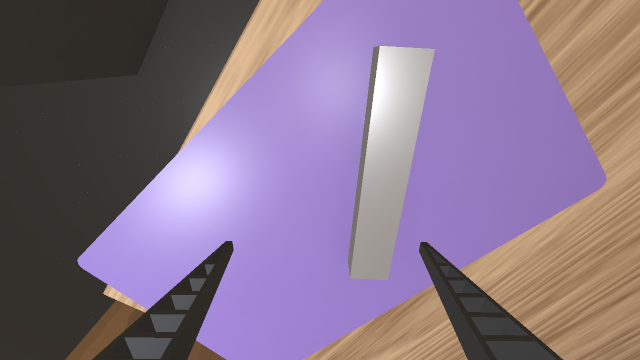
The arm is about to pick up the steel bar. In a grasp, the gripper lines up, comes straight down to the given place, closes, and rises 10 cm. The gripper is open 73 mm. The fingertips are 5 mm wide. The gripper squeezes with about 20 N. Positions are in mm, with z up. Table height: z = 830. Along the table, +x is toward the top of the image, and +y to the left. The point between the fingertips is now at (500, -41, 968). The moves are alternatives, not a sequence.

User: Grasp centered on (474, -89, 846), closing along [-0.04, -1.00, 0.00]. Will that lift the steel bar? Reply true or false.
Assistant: true

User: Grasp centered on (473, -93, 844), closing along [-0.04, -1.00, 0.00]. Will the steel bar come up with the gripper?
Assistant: Yes

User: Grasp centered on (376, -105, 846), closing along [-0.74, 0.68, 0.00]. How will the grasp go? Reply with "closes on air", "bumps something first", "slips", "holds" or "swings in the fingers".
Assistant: slips

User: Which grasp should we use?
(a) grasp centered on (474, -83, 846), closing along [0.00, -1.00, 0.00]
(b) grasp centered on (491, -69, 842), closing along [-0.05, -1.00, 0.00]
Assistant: (a)

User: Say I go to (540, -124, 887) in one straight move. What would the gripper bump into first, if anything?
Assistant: Nothing

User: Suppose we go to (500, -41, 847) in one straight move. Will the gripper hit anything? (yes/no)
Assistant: yes
